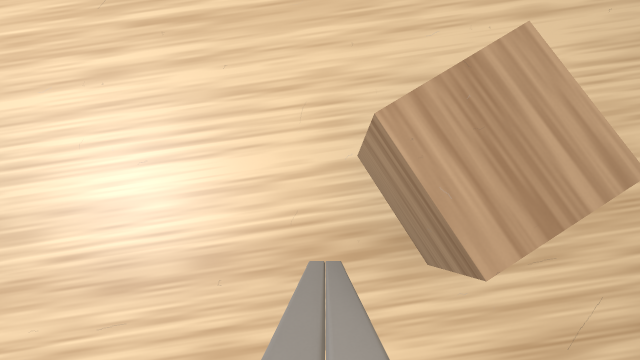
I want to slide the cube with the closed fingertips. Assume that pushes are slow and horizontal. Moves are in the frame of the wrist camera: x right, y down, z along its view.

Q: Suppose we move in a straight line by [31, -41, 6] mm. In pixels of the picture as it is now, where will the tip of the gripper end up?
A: [403, 165]

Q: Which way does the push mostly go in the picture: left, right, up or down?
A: up

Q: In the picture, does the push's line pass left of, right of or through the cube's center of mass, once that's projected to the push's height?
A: Left of it

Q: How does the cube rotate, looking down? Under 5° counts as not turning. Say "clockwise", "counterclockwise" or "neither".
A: clockwise

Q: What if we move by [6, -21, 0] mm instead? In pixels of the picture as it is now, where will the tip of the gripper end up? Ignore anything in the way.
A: [340, 217]

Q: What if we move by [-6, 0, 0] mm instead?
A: [309, 272]
